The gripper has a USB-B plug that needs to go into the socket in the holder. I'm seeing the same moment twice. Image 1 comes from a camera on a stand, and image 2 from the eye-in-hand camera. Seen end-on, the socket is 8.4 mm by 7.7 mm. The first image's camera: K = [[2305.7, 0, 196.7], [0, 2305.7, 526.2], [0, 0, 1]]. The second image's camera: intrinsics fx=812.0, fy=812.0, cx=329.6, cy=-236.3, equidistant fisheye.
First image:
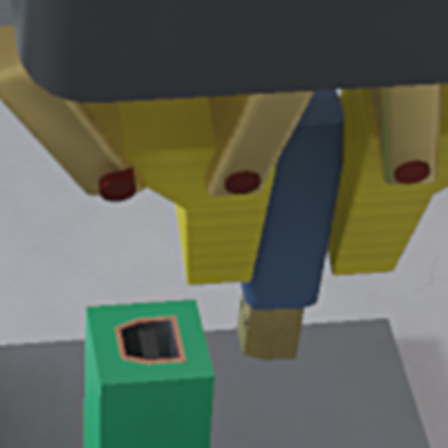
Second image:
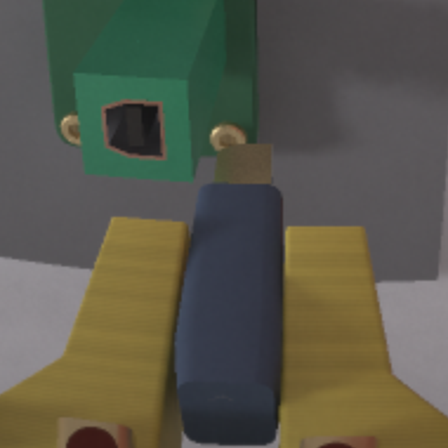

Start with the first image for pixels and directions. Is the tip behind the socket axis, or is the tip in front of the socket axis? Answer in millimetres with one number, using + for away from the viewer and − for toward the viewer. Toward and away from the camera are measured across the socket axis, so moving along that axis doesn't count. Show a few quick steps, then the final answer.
The first image: tip at [265, 340], socket at [149, 340]
The second image: tip at [245, 165], socket at [133, 129]
Let g be the gap along the axis, d the offset away from the first image's camera, and s the offset to the right in the first image
s ≈ 16.2 mm
In the first image it looks 0.7 mm out along the axis: 0.75 g + 0.66 d - 0.02 s = 0.7
In the second image it looks -1.5 mm out along the axis: 0.53 g - 0.83 d - 0.19 s = -1.5
Solving: g = 1.9 mm, d = -0.7 mm
Final answer: -0.7
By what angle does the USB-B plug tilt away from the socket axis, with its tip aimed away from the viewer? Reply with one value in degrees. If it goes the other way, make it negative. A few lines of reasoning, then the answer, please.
If it were straight, the USB-B plug would be seen about 49° from end-on
It's seen about 45° from end-on
Its rear end leans 49 - 45 = 4° toward the viewer, so its tip points away from the viewer
Final answer: 4
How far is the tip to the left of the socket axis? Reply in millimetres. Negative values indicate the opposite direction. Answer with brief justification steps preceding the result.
Tip at [265, 340], socket at [149, 340]
Gap along the axis ≈ 2.0 mm
Pushed straight in, it lands at [264, 351]
Its miss has a component of 115.4 px to the right
Scale that way ≈ 7.12 px/mm
Offset = 115.4 / 7.12 = 16.2 mm
Final answer: -16.2
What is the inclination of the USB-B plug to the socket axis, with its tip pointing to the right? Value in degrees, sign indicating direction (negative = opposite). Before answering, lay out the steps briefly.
Tip at [265, 340]
30 mm back along its center line: [291, 178]
If it were straight, that would be at [280, 167]
The difference has a component of 11.5 px to the right
At about 7.69 px/mm, that's 11.5 / 7.69 = 1.5 mm
Its rear end leans asin(1.5 / 30) = 3° that way, so its tip points to the left
Final answer: -3
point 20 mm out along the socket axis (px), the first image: [153, 228]
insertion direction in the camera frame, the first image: [-0.04, 0.69, 0.72]
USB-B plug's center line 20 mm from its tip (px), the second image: [238, 261]
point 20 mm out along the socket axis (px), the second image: [98, 206]
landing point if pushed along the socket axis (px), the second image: [246, 158]
